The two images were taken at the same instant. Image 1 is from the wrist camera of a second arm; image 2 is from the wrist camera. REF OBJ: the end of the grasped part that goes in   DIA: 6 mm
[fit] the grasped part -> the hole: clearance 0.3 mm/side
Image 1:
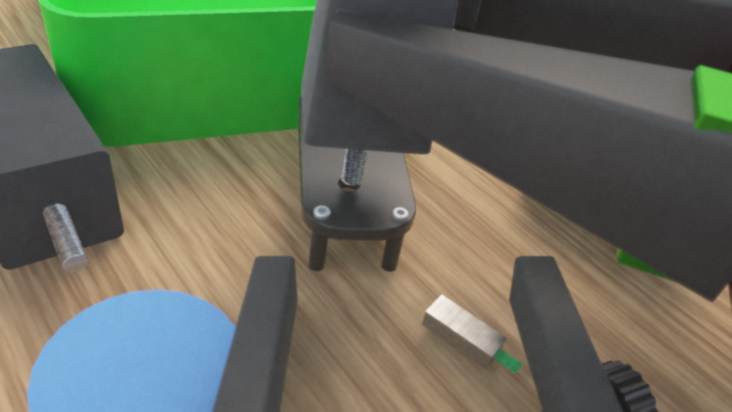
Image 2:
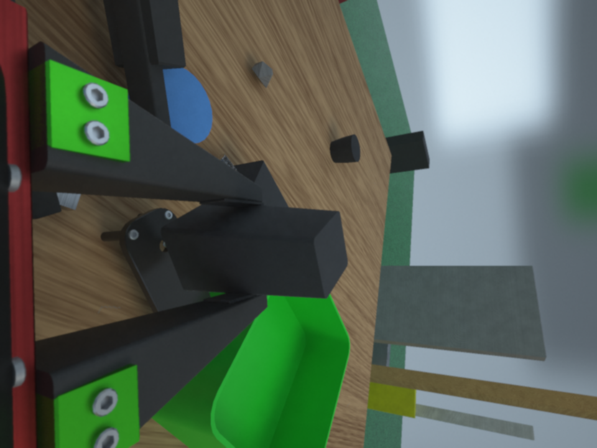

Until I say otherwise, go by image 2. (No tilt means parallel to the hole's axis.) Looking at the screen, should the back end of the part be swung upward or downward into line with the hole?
upward

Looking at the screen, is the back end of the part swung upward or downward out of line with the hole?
downward

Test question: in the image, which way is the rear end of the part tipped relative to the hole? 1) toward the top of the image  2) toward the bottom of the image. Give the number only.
2

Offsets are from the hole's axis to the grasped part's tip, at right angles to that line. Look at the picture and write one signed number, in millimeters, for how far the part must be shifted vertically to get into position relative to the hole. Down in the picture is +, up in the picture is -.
+1.7 mm

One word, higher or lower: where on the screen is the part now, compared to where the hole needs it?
higher

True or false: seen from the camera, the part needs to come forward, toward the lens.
False

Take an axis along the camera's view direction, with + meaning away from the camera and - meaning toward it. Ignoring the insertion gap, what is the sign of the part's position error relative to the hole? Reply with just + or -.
-

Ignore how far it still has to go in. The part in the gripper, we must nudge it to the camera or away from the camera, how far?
Away from the camera, 1.1 mm.
